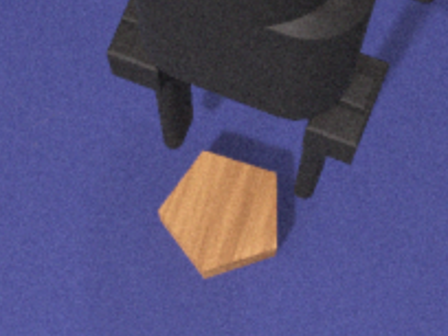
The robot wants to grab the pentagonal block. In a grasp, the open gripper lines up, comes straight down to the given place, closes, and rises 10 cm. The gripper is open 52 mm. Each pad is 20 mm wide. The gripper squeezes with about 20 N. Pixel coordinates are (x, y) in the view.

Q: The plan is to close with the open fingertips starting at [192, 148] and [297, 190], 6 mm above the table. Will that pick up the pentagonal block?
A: Yes.
